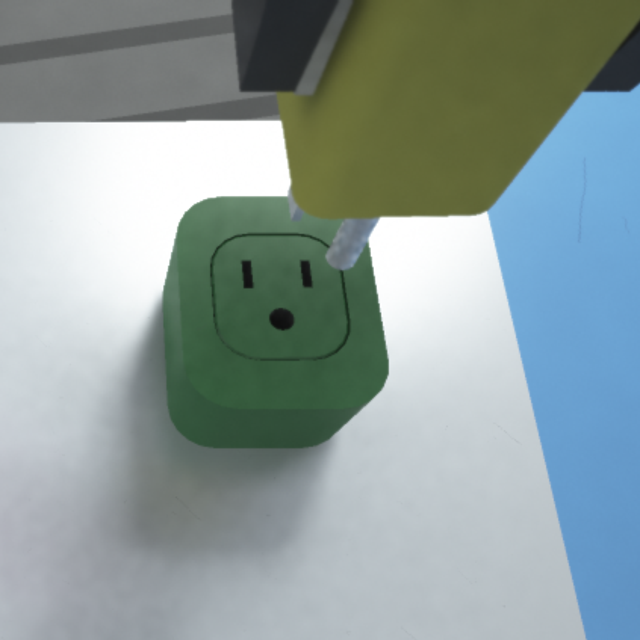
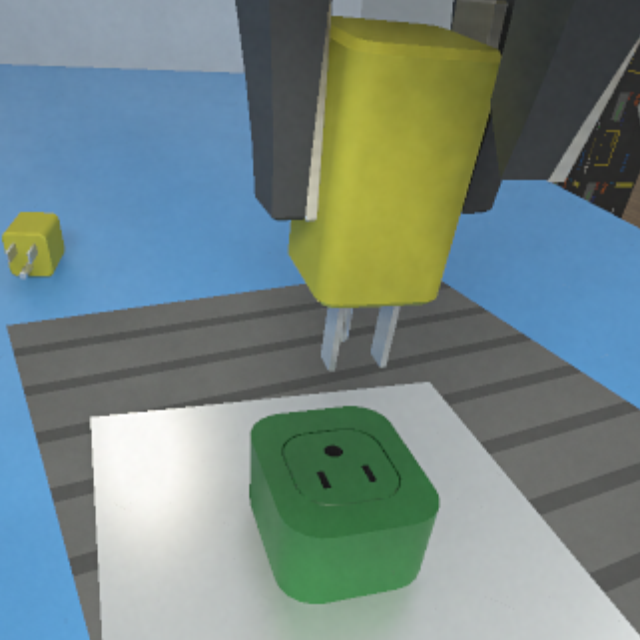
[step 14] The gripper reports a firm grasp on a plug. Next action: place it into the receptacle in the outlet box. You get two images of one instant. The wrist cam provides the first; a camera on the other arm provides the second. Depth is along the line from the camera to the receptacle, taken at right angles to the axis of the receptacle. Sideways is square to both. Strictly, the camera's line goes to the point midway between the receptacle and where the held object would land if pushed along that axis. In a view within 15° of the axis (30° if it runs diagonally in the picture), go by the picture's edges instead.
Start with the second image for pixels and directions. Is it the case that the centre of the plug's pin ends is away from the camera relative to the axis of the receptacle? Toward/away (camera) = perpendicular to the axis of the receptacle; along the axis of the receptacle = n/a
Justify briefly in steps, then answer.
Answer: The second image: leading end at (345, 351), receptacle at (340, 464)
The first image: leading end at (334, 231), receptacle at (279, 294)
Let g be the gap along the axis, d the offset away from the second image's camera, and s the offset to the right in the second image
s ≈ -2.5 mm
In the second image it looks 27.2 mm out along the axis: 0.78 g + 0.62 d + 0.01 s = 27.2
In the first image it looks 12.9 mm out along the axis: 0.58 g - 0.81 d - 0.08 s = 12.9
Solving: g = 30.2 mm, d = 5.9 mm
=> Yes
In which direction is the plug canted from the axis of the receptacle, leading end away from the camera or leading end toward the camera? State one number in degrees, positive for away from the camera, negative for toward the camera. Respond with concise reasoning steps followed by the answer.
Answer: If it were straight, the plug would be seen about 62° from end-on
It's seen about 60° from end-on
Its top leans 62 - 60 = 2° toward the camera, so its leading end points away from the camera
=> 2
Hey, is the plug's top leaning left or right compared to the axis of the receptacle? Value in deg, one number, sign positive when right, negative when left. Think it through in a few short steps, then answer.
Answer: Leading end at (345, 351)
50 mm back along its center line: (389, 108)
If it were straight, that would be at (377, 105)
The difference has a component of 12.5 px right
At about 5.48 px/mm, that's 12.5 / 5.48 = 2.3 mm
Its top leans asin(2.3 / 50) = 3° that way, so its leading end points left
=> 3
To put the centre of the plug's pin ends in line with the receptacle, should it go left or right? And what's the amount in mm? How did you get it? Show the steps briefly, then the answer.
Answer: Leading end at (345, 351), receptacle at (340, 464)
Gap along the axis ≈ 30.2 mm
Pushed straight in, it lands at (332, 450)
Its miss has a component of 9.3 px left
Scale that way ≈ 3.67 px/mm
Offset = 9.3 / 3.67 = 2.5 mm
=> 2.5 mm right
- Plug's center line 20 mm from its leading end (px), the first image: (382, 134)
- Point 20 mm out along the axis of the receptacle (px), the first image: (310, 236)
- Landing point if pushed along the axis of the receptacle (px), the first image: (282, 320)
